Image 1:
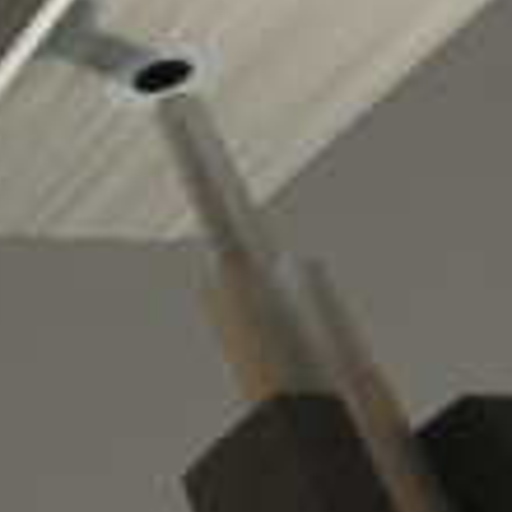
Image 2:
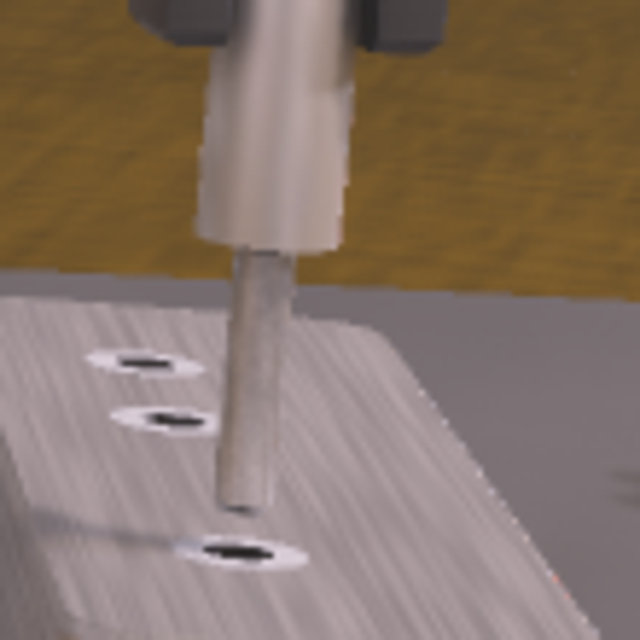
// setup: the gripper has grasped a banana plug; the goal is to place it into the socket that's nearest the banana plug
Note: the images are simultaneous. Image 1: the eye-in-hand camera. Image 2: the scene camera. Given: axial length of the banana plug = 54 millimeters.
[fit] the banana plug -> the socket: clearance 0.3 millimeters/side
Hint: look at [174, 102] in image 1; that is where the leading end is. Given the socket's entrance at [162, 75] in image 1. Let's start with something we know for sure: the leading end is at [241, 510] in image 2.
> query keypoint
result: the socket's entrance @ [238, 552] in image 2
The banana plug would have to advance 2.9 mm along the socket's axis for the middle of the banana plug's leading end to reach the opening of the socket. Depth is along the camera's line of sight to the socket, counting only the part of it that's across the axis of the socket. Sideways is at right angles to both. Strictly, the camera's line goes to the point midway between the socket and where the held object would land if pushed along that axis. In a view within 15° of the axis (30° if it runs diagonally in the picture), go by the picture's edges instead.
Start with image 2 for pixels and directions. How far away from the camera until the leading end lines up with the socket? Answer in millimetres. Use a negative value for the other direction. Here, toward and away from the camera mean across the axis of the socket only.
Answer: 0.0
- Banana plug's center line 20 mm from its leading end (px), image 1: [271, 310]
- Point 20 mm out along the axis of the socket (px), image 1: [256, 277]
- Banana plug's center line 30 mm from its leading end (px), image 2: [283, 54]
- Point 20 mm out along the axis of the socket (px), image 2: [266, 252]
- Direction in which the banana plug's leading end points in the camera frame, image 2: [-0.10, 0.96, 0.26]
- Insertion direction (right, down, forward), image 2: [-0.10, 0.96, 0.27]
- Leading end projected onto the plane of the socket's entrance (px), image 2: [237, 552]
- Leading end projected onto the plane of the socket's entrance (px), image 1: [161, 75]
